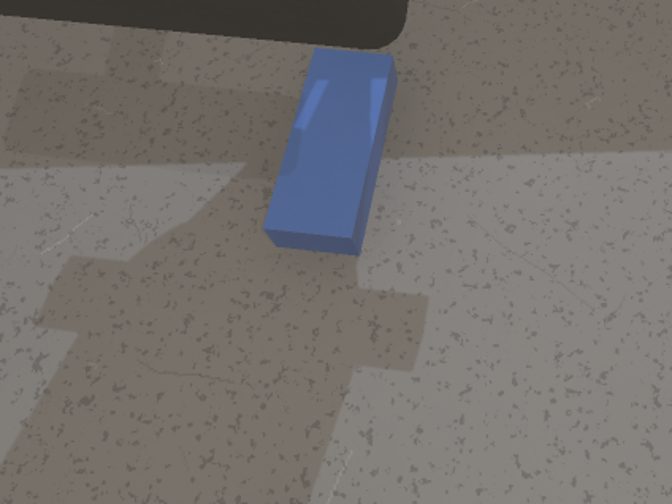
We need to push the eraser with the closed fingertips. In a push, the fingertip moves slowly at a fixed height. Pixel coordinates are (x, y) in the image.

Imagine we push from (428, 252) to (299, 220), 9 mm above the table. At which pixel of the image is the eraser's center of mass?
(336, 147)

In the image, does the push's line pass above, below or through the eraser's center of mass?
Below it

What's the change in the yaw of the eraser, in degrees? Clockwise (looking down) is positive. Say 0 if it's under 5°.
31
